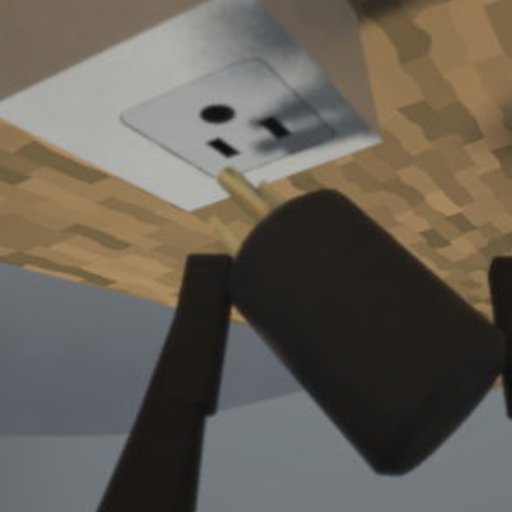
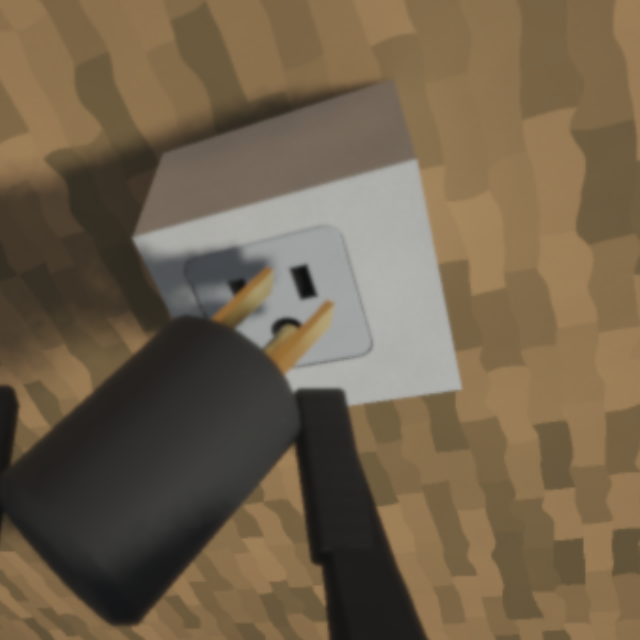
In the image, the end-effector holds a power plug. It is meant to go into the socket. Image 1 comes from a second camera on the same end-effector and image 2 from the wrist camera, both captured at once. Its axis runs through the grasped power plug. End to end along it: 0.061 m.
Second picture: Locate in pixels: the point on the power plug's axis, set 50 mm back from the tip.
[107, 507]

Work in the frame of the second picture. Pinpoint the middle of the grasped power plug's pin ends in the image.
[297, 313]

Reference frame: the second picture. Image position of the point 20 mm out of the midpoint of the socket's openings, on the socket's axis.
[276, 376]

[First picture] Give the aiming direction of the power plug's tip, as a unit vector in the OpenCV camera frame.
[-0.66, -0.57, 0.49]

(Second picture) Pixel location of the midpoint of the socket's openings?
[279, 308]

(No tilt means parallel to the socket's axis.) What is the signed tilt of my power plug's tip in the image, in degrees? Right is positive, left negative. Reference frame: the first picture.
-30.6°

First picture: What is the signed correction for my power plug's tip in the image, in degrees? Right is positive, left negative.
30.6°

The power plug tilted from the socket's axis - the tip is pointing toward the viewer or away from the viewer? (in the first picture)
away

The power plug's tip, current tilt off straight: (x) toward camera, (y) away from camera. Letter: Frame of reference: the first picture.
y

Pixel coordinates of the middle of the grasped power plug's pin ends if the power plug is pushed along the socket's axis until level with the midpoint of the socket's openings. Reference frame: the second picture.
[297, 280]

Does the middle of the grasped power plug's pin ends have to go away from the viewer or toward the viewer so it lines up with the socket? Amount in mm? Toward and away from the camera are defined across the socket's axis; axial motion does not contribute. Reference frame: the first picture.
toward, 8.0 mm

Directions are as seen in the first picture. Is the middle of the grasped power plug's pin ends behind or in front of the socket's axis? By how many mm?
behind, 8.0 mm

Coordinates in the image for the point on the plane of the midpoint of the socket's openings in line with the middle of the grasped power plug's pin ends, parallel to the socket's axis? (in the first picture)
[229, 148]

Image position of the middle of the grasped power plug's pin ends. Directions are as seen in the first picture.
[233, 192]

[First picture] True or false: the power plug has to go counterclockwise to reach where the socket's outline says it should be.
True.

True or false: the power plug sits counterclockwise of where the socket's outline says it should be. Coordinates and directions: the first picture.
False.

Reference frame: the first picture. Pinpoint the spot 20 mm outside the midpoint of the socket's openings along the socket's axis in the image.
[242, 217]

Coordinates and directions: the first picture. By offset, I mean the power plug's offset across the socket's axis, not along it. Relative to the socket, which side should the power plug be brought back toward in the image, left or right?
Right

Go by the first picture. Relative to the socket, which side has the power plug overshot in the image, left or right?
Left

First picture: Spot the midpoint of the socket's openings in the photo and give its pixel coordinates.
[235, 127]

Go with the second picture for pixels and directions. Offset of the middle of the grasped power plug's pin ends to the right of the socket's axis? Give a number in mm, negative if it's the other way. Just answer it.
3.4

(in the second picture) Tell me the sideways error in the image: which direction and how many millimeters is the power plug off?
Right, 3.4 mm
